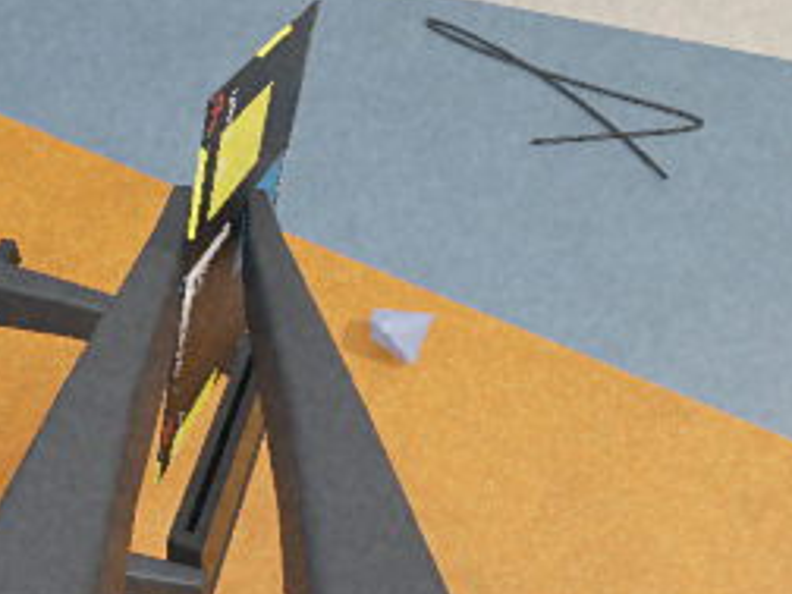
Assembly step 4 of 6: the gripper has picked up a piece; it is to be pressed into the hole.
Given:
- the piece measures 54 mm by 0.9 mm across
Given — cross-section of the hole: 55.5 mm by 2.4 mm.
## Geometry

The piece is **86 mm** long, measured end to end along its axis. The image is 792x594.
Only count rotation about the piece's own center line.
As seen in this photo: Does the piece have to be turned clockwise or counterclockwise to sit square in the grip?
counterclockwise

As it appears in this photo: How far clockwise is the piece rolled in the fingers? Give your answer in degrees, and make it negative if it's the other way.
21

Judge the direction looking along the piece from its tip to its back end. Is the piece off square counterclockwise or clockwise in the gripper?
counterclockwise
